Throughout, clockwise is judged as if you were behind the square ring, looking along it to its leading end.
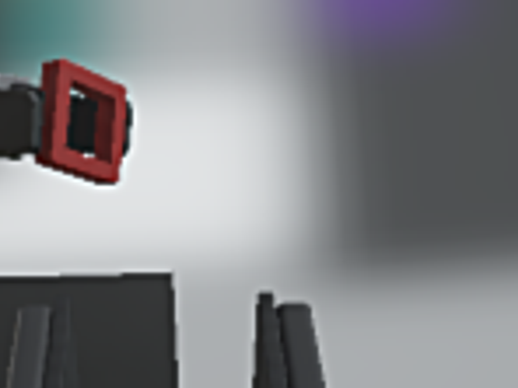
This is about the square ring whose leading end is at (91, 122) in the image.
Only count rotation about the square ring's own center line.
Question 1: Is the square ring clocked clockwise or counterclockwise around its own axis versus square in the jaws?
Counterclockwise
